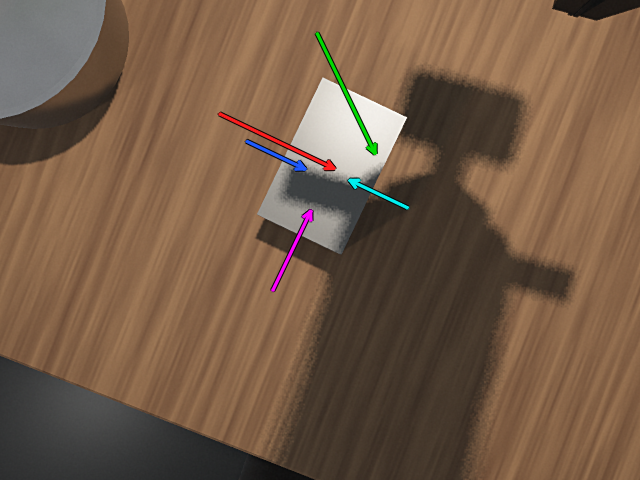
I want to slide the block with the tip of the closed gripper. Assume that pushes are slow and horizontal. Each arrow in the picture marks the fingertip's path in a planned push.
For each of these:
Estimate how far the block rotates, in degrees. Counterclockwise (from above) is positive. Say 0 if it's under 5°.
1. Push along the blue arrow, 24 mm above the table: 11
